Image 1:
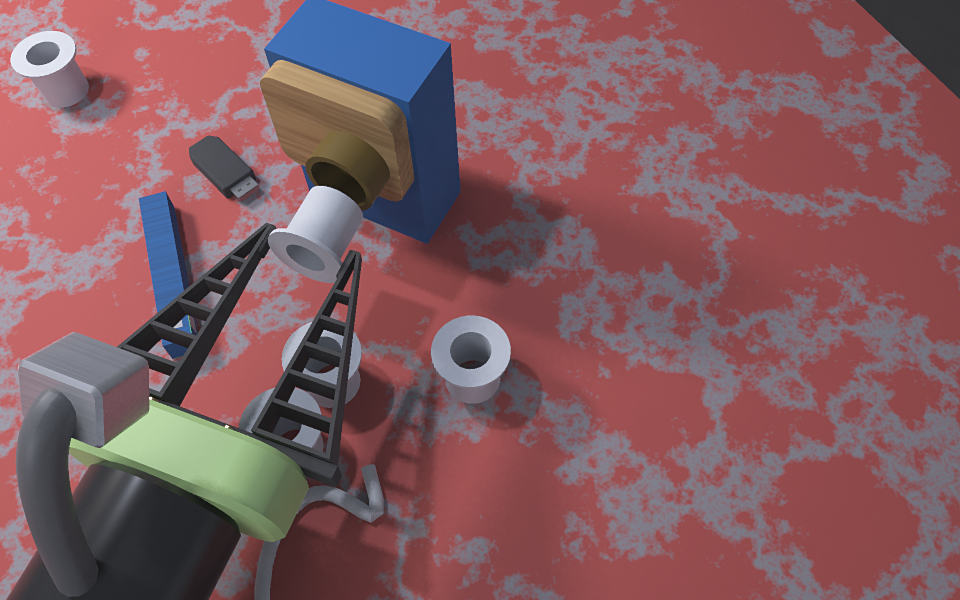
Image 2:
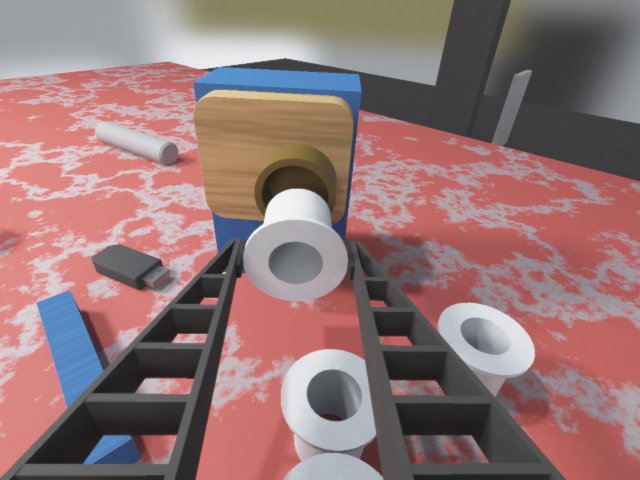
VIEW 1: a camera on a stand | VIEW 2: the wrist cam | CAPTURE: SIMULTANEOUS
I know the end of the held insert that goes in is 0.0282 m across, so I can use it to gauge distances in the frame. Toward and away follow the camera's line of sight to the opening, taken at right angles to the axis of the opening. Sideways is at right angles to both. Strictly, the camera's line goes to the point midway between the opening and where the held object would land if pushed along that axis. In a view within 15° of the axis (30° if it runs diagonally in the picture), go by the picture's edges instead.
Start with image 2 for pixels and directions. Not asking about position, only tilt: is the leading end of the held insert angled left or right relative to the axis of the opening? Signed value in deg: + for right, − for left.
-4.7
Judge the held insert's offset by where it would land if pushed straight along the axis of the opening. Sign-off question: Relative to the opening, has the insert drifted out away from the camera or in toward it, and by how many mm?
Out away from the camera, 5.0 mm
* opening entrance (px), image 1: [338, 184]
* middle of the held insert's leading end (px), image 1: [336, 205]
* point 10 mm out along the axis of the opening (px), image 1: [327, 199]
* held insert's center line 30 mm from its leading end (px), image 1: [307, 255]
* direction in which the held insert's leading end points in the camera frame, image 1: [0.37, -0.81, 0.45]
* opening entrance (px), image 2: [294, 197]
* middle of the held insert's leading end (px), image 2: [298, 217]
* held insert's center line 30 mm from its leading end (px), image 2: [295, 260]
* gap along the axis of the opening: 8.1 mm
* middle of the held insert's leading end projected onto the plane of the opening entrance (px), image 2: [300, 208]
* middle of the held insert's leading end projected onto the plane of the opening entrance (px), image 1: [345, 193]
